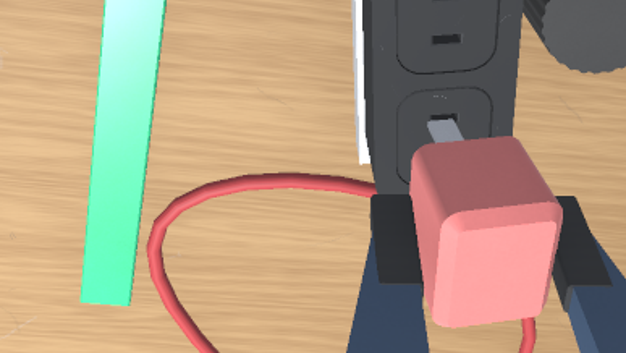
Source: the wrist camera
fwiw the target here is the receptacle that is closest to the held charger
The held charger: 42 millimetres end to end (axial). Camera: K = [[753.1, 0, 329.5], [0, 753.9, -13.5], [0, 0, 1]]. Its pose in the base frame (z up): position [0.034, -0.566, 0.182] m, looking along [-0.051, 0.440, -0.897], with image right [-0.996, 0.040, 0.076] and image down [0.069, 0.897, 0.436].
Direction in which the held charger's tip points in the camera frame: [-0.17, -0.43, 0.89]
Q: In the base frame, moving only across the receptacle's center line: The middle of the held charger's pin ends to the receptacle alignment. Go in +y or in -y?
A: +y
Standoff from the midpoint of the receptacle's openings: 15.8 mm
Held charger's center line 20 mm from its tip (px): (464, 198)
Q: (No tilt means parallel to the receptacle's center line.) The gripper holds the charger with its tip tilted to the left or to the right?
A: The tip is tilted to the left.
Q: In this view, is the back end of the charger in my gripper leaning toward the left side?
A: No
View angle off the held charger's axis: 41°
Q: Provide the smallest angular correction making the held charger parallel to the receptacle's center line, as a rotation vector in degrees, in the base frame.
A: [0, 5, 0]
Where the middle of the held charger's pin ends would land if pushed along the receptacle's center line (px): (425, 105)
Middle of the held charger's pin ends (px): (437, 143)
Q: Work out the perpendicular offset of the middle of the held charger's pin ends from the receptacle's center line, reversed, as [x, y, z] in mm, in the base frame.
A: [-5.2, 11.1, 0.0]
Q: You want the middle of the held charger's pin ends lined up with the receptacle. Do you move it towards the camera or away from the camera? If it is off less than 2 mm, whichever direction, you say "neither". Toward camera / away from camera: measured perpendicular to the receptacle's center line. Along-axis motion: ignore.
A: Away
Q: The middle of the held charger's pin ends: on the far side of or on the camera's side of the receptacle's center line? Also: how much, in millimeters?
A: 12.1 mm to the camera's side
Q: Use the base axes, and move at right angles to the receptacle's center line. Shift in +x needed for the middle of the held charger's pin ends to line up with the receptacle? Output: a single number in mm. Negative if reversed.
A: -5.2
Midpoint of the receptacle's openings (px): (443, 138)
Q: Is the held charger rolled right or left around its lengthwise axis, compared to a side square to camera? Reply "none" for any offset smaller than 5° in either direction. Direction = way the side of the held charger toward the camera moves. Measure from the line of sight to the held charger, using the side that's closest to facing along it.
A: Right
